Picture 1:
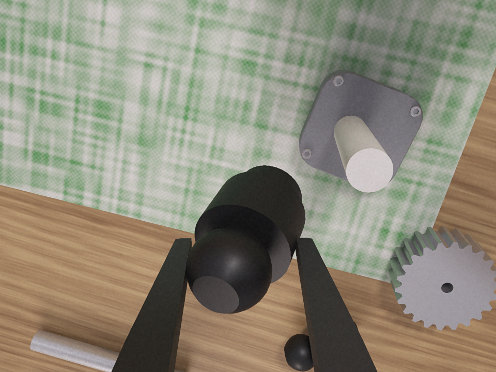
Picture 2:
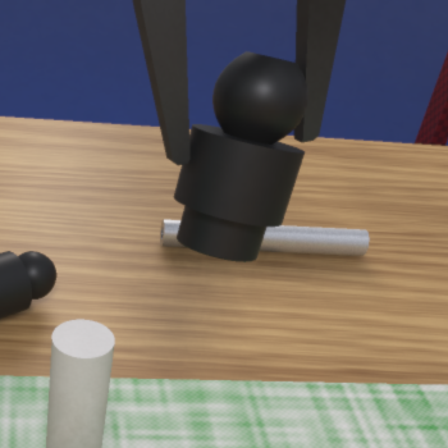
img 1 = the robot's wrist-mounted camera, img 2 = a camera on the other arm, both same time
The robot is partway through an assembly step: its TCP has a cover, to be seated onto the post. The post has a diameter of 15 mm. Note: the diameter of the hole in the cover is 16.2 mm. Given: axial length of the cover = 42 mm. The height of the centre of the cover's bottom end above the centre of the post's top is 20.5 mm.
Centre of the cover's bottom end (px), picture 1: (270, 193)
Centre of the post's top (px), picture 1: (369, 170)
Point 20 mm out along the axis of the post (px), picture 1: (379, 190)
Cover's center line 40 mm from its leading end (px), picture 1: (218, 289)
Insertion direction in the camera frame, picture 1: [0.12, -0.31, 0.94]
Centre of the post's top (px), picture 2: (83, 338)
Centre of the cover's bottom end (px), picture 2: (216, 248)
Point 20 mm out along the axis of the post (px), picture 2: (89, 266)
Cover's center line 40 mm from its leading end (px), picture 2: (269, 65)
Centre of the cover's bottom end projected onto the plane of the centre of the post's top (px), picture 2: (201, 319)
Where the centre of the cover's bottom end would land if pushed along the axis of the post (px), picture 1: (274, 173)
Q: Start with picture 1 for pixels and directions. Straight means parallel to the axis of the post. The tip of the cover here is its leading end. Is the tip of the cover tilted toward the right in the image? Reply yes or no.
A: yes
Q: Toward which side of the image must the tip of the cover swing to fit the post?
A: Left
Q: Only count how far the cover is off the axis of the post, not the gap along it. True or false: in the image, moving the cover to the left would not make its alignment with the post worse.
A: False
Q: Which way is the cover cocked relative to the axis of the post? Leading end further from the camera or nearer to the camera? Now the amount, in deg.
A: Nearer, 11°
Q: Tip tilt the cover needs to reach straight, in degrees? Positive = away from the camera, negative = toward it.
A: +11°
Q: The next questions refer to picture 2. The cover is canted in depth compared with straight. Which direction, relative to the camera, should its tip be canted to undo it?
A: Away from the camera
